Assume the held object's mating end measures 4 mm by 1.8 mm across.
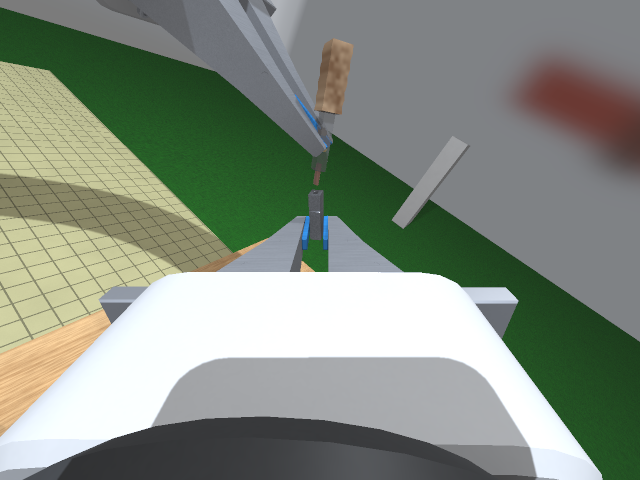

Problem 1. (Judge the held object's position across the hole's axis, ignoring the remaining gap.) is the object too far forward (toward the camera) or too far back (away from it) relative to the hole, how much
too far back, 2.8 mm
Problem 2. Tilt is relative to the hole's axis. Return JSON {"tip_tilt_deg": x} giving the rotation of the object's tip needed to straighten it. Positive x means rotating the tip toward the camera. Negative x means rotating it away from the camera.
{"tip_tilt_deg": -6}
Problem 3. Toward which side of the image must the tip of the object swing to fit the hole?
Right
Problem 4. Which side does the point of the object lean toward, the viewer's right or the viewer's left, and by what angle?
The viewer's left, 11°
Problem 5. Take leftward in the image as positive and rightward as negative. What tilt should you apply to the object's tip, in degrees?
-11°
